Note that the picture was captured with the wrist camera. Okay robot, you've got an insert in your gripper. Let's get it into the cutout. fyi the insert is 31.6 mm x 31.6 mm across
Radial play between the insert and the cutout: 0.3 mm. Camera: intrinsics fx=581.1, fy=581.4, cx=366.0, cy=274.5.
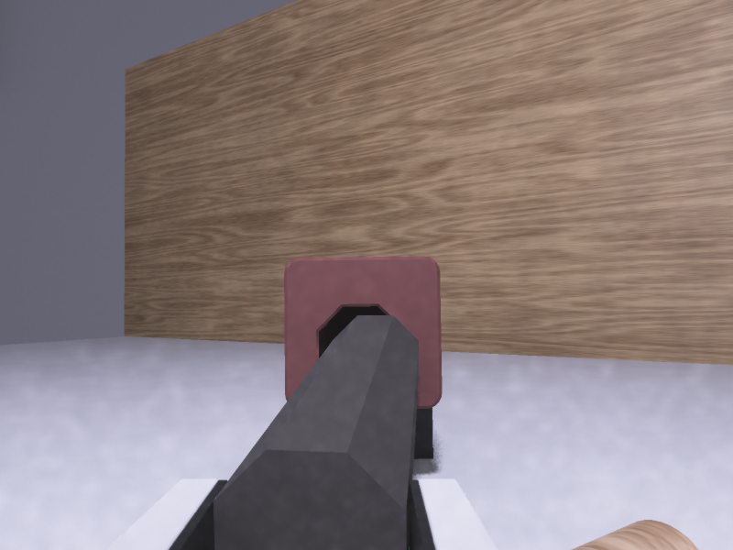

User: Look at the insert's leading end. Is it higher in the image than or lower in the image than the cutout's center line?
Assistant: lower
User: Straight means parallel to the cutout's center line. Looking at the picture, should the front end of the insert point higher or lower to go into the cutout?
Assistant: lower
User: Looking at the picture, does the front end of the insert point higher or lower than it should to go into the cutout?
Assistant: higher
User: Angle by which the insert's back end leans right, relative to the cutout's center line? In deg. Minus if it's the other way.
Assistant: -6
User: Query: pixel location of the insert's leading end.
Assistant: [375, 357]
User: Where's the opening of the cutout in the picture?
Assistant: [360, 348]
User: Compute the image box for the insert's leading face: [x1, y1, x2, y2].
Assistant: [333, 315, 418, 399]
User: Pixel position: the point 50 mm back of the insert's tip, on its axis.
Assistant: [359, 401]
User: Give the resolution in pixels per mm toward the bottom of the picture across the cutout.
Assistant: 2.6
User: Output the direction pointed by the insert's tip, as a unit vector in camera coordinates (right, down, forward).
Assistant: [0.11, -0.11, 0.99]
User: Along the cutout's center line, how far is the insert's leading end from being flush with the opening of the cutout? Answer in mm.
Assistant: Unclear from nearly end-on: roughly 0 to 23 mm. A side view would settle it.
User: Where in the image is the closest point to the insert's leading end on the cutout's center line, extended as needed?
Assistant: [360, 350]
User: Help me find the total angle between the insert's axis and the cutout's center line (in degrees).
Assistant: 10 deg
